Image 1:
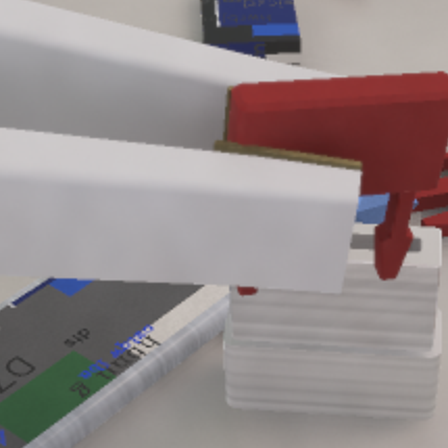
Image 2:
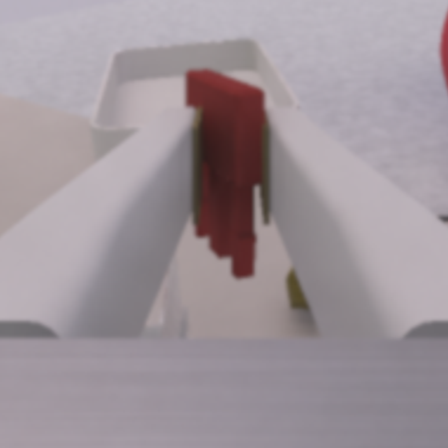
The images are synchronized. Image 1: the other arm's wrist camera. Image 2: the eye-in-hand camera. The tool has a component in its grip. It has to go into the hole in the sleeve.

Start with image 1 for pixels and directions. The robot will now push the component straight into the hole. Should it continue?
Not yet. Tilt the component's tail end 6° left and 5° farther from the camera, pivoting on its bottom. Turn it 21° clockwise, as seen from its tail end. Shift the component 3.8 mm right and 21.2 mm farther from the camera. Then guide it straight in.
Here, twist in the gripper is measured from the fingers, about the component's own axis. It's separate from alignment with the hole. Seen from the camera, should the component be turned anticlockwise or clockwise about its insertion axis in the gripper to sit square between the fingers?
Clockwise
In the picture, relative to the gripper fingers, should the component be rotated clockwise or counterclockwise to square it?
It should be rotated clockwise.
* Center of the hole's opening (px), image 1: (336, 240)
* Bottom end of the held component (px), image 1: (316, 278)
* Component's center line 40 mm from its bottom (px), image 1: (344, 112)
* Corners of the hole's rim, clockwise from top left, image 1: (252, 227), (421, 237), (421, 252), (249, 242)
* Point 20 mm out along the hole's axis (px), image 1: (338, 161)
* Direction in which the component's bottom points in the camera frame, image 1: [-0.13, 0.70, 0.71]
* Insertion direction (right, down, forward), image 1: [-0.02, 0.76, 0.65]
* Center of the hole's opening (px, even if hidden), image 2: (142, 276)
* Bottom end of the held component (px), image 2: (222, 253)
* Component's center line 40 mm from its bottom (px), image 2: (221, 99)
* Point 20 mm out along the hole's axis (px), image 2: (134, 206)
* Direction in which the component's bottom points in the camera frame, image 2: [0.00, 0.99, 0.14]
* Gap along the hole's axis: 6.4 mm
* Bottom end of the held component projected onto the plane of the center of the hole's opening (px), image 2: (224, 276)
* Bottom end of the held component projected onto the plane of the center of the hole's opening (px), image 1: (316, 303)
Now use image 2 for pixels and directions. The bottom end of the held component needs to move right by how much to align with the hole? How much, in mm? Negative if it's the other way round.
-21.0
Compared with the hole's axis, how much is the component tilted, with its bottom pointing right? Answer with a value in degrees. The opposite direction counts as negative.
-5
